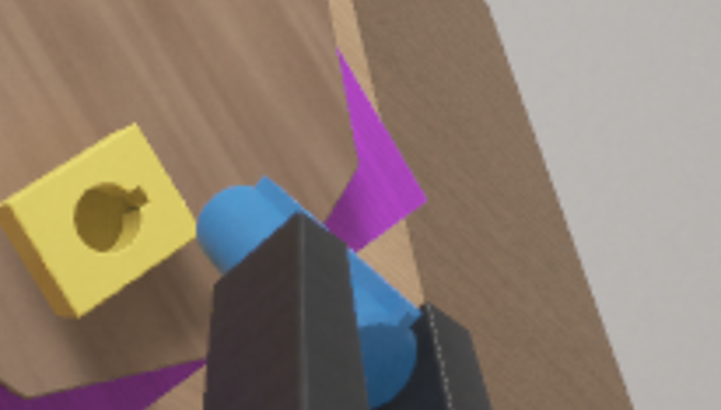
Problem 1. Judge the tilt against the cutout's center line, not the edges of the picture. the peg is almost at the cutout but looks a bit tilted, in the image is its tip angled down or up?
its tip is angled up.

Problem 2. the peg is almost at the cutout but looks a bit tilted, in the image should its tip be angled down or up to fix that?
its tip should be angled down.

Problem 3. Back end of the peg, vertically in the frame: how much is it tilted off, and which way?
24°, down

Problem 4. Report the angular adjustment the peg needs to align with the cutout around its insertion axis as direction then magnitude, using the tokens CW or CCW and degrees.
CW 25

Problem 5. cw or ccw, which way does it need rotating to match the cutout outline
cw

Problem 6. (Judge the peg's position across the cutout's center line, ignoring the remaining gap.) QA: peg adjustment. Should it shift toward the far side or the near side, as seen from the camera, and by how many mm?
Near side, 4.9 mm

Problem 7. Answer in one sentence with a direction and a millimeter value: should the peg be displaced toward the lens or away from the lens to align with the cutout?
It should be displaced 4.9 mm toward the lens.

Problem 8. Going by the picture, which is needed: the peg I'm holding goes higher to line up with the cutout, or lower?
higher

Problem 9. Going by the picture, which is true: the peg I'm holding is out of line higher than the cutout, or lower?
lower

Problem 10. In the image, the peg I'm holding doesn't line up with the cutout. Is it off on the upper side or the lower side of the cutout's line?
lower
